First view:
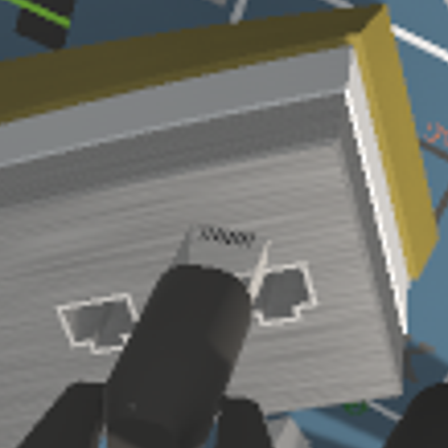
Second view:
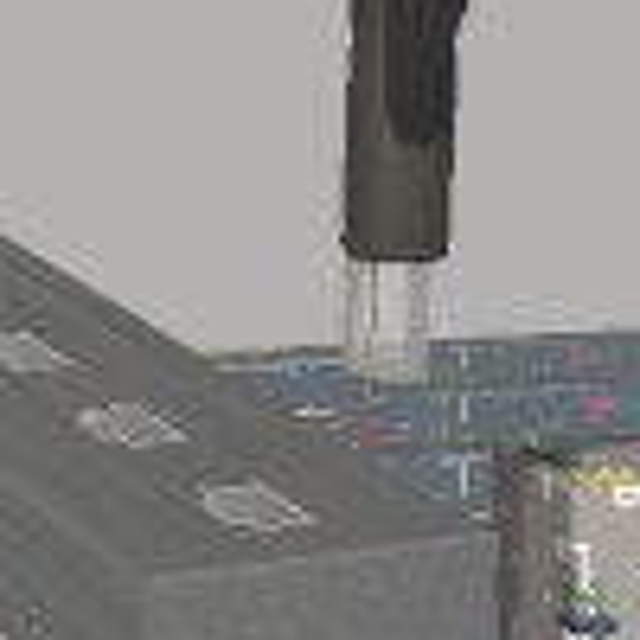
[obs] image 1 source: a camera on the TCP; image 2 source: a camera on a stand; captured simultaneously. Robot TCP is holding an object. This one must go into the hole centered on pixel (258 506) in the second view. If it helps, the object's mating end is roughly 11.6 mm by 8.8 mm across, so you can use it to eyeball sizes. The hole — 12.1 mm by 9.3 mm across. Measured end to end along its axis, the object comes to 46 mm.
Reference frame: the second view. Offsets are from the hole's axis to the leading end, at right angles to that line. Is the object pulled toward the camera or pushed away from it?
pushed

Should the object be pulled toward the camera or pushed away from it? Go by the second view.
pulled

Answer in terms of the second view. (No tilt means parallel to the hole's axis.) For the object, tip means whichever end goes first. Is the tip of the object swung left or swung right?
It's swung right.

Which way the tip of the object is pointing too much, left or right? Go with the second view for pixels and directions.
It points too much to the right.

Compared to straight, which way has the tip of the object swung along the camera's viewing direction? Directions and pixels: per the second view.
Toward the camera

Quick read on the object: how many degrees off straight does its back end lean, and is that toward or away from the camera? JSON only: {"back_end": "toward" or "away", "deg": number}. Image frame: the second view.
{"back_end": "away", "deg": 4}

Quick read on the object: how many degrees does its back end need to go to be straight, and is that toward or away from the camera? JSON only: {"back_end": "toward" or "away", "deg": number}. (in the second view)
{"back_end": "toward", "deg": 4}

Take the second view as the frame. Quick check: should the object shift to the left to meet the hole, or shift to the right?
It should shift to the left.

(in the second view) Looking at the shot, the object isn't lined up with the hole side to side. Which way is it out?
Right
